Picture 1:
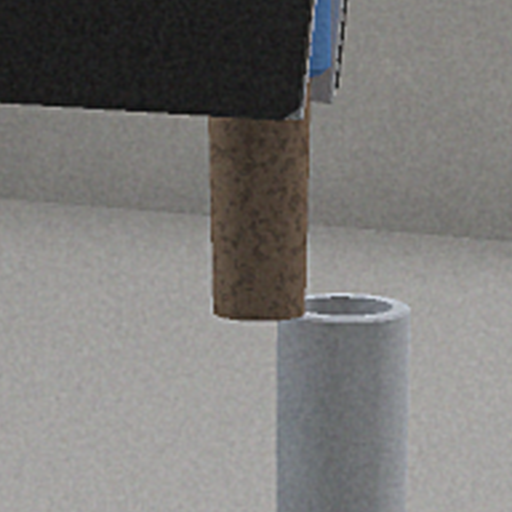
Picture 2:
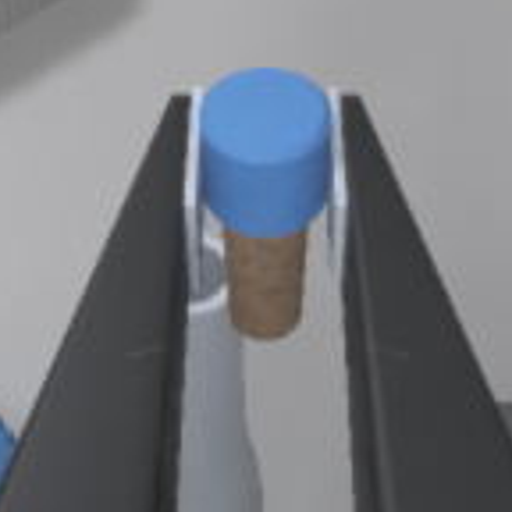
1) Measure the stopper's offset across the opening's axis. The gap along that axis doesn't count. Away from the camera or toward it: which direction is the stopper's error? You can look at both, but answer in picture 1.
Toward the camera.
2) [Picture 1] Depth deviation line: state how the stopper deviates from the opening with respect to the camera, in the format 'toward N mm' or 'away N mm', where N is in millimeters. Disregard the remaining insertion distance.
toward 10.3 mm
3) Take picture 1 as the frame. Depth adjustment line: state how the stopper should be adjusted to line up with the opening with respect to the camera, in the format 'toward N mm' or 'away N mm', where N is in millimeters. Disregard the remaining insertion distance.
away 10.3 mm
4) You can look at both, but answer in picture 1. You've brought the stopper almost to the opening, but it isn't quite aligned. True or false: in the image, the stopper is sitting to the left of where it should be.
True
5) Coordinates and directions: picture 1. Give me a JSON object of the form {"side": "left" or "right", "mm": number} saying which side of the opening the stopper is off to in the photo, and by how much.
{"side": "left", "mm": 10.5}
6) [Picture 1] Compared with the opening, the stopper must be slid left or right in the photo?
Right
